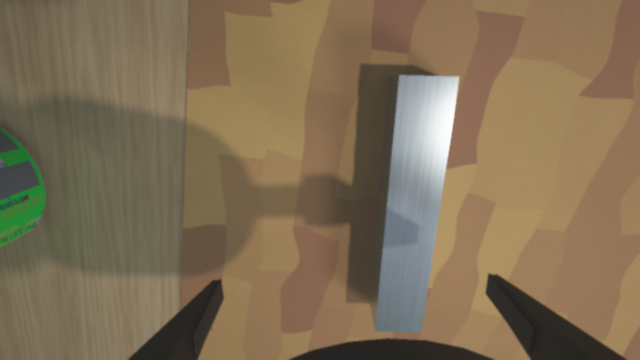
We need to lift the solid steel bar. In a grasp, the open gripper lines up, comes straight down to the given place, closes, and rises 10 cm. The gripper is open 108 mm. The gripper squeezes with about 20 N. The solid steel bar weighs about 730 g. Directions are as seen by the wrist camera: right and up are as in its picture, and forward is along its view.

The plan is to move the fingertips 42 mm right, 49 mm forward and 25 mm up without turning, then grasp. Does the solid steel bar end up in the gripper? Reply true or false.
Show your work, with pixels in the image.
Open fingertips: (322, 214) and (517, 210)
Their height above the table: 7 mm
Way in: clear.
The fingers overlap it by 18 mm from their tips.
Width at the pads: 26 mm
Once gripped, the pads press on it head-on.
Weight: about 730 g
Center of mass: (405, 210), 4 mm horizontally from the middle of where it's gripped
The pads can hold that.
Answer: true
